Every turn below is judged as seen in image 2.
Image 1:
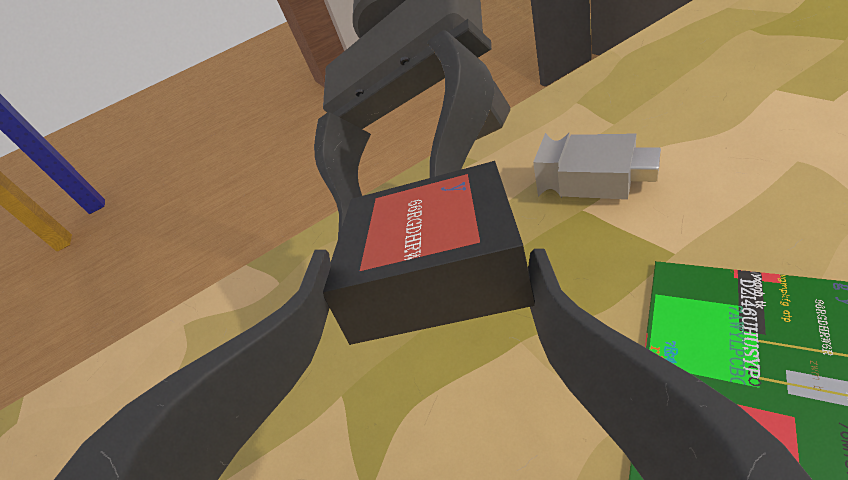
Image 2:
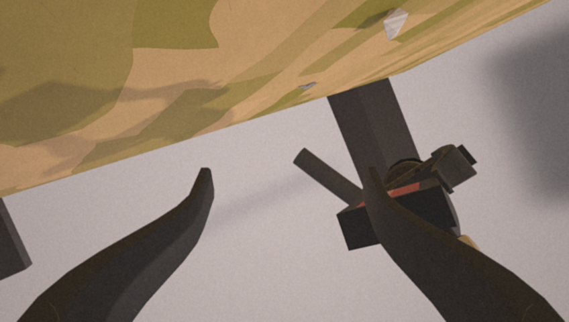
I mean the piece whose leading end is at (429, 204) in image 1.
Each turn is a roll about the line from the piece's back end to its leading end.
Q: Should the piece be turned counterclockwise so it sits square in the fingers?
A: Yes
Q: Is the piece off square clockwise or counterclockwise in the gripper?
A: Clockwise
